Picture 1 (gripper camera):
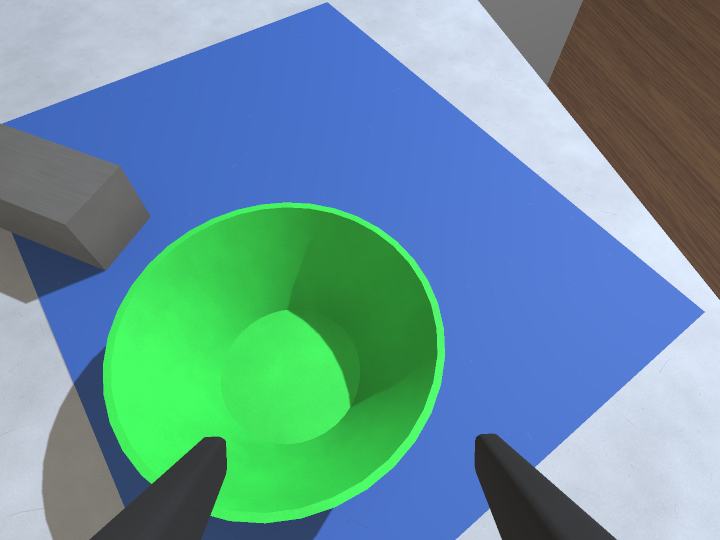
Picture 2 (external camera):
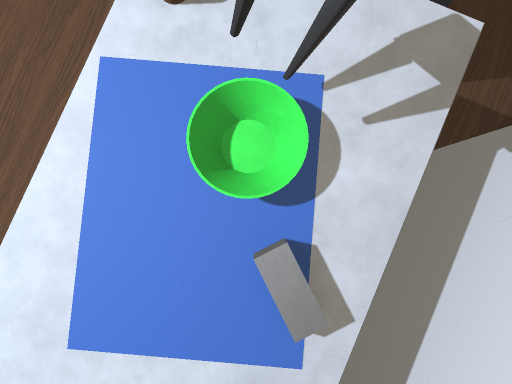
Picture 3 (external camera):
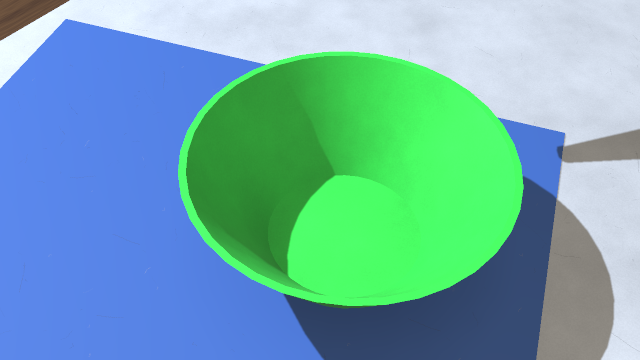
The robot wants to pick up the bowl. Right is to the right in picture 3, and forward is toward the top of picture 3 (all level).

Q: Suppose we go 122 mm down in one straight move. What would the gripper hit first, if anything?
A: The bowl
